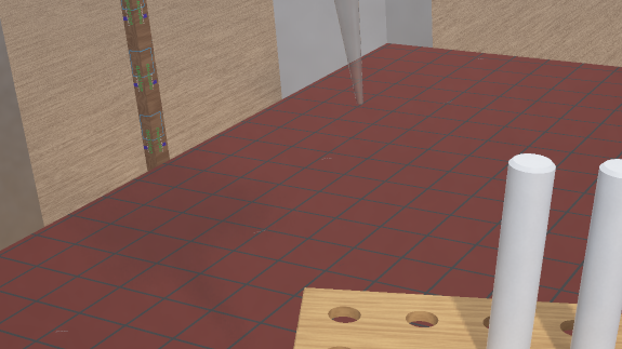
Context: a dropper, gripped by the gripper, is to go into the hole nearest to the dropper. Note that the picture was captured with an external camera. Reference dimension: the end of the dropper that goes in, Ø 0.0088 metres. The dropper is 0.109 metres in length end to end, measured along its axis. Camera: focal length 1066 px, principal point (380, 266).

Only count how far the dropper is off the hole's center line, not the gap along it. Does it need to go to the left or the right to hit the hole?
left
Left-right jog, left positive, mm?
1.4 mm
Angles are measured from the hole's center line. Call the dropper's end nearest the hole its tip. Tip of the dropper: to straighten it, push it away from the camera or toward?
Toward
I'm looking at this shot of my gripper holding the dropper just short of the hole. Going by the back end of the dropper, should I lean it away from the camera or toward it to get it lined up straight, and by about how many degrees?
Away from the camera, 15.4°
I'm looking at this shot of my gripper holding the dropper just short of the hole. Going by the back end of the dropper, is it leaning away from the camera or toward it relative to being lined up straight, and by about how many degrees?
Toward the camera, 15.4°
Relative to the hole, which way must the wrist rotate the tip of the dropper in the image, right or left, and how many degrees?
Left, 8.8 degrees
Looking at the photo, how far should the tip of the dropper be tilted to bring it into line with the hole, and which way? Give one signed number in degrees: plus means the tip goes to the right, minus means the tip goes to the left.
-8.8°
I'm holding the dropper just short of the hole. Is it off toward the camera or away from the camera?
It's off toward the camera.
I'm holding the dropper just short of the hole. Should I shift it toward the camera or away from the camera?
I should shift it away from the camera.
